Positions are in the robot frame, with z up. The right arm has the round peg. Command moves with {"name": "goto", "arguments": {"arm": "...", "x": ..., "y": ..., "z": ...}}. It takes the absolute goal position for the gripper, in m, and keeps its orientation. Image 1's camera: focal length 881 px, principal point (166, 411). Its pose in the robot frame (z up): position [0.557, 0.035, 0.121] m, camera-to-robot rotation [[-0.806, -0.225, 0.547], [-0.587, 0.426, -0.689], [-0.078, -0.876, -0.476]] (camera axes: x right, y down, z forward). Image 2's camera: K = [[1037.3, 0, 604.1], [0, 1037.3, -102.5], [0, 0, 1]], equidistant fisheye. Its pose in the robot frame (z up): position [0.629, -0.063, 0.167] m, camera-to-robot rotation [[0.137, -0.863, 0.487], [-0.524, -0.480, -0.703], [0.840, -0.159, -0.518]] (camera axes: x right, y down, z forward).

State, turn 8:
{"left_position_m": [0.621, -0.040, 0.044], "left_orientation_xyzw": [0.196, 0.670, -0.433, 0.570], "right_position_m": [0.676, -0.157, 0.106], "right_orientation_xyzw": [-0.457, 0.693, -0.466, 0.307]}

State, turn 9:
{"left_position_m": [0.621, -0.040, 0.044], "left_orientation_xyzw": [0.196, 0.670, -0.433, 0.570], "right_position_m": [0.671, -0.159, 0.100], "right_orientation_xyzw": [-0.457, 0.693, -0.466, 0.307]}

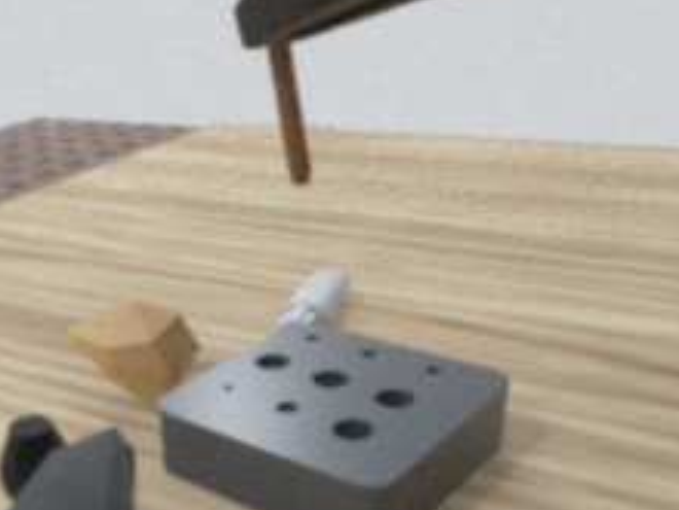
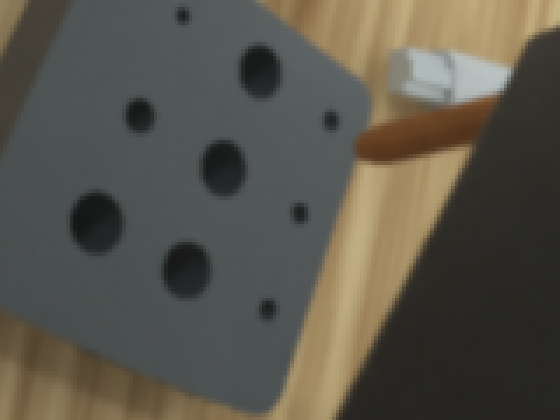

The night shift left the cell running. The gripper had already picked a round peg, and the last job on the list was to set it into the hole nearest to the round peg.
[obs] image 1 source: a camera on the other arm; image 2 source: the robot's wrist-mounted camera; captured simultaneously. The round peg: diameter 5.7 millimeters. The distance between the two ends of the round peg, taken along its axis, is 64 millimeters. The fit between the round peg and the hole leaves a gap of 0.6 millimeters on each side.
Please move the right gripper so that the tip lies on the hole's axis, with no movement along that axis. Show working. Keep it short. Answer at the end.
Now at [0.671, -0.159, 0.100]
Move by [0.007, -0.003, 0.000]
x: 0.671 + 0.007 = 0.678
y: -0.159 - 0.003 = -0.162
z: 0.100 + 0.000 = 0.100
So: {"name": "goto", "arguments": {"arm": "right", "x": 0.678, "y": -0.162, "z": 0.100}}

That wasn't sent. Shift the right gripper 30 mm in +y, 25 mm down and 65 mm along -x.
{"name": "goto", "arguments": {"arm": "right", "x": 0.606, "y": -0.129, "z": 0.075}}
